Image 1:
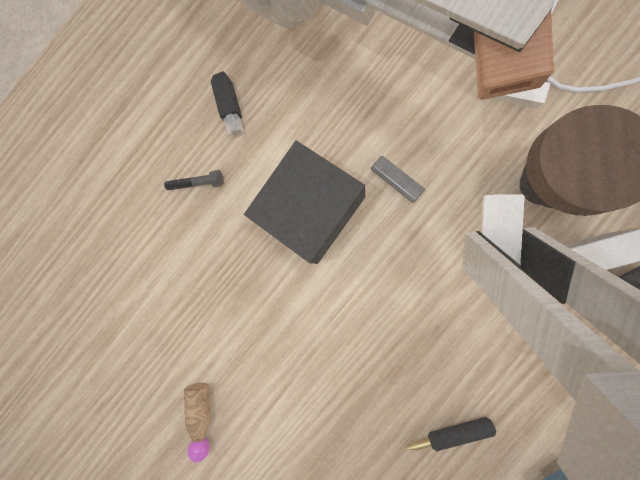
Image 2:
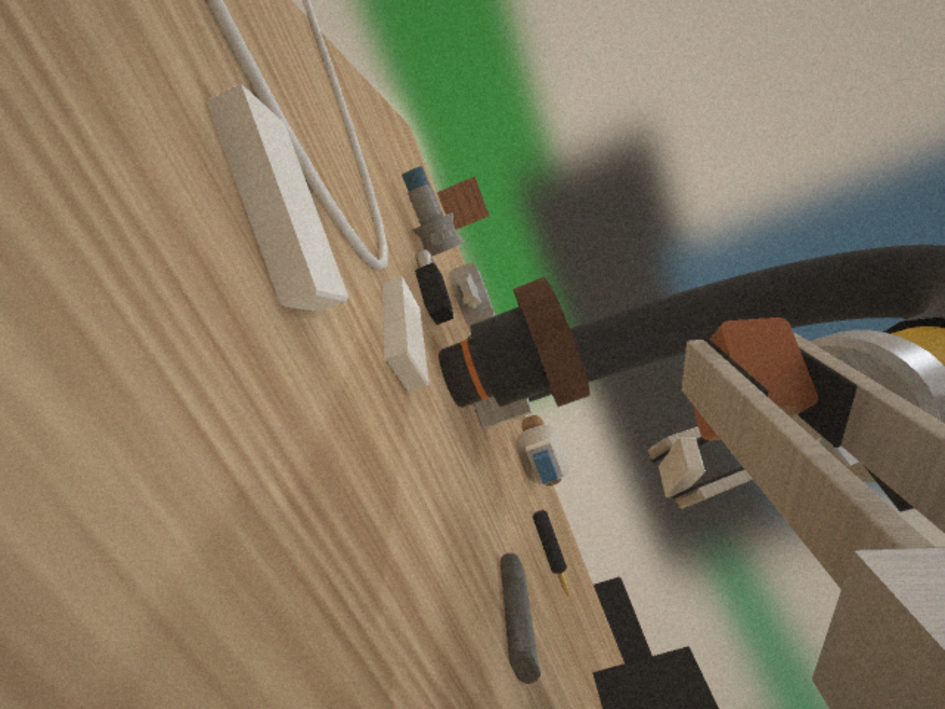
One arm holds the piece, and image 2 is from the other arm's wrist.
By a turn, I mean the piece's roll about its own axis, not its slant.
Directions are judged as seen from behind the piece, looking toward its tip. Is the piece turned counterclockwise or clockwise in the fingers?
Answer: Counterclockwise
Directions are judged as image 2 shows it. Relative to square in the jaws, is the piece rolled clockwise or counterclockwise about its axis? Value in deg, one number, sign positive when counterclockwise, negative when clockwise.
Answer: -19
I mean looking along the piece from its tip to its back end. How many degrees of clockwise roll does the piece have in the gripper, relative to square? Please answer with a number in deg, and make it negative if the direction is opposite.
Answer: 19
